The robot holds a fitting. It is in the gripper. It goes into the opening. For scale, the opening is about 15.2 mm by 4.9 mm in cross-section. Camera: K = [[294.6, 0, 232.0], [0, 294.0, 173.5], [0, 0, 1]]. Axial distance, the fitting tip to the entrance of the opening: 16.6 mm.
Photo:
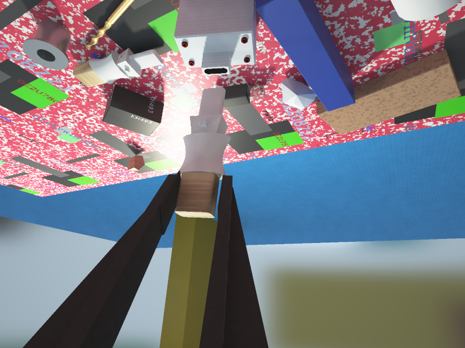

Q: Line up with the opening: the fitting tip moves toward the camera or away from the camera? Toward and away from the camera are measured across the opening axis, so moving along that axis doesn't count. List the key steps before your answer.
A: Tip at [214, 90], opening at [215, 71]
Gap along the axis ≈ 16.6 mm
Pushed straight in, it lands at [216, 69]
Its miss has a component of 2.1 px toward the camera
Scale that way ≈ 1.09 px/mm
Offset = 2.1 / 1.09 = 1.9 mm
=> away
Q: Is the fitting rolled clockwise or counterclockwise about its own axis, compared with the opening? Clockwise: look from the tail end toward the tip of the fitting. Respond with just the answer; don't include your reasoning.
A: counterclockwise
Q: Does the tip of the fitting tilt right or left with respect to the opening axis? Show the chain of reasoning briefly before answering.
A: Tip at [214, 90]
50 mm back along its center line: [202, 163]
If it were straight, that would be at [207, 163]
The difference has a component of 4.5 px left
At about 1.82 px/mm, that's 4.5 / 1.82 = 2.5 mm
Its tail end leans asin(2.5 / 50) = 3° that way, so its tip points right
=> right
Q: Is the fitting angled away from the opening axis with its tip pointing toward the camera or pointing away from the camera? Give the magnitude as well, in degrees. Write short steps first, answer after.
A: If it were straight, the fitting would be seen about 52° from end-on
It's seen about 53° from end-on
Its tail end leans 53 - 52 = 1° away from the camera, so its tip points toward the camera
=> toward, 1°
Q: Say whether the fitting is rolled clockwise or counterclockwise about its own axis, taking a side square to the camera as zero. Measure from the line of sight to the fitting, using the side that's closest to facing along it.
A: counterclockwise
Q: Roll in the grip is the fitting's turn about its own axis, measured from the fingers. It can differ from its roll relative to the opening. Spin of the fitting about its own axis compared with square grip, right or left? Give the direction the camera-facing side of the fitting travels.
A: left
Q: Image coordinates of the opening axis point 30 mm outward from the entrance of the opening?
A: [212, 110]
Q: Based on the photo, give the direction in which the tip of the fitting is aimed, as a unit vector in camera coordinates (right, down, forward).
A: [0.10, -0.92, 0.37]
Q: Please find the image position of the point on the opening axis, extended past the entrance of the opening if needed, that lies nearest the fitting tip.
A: [213, 92]
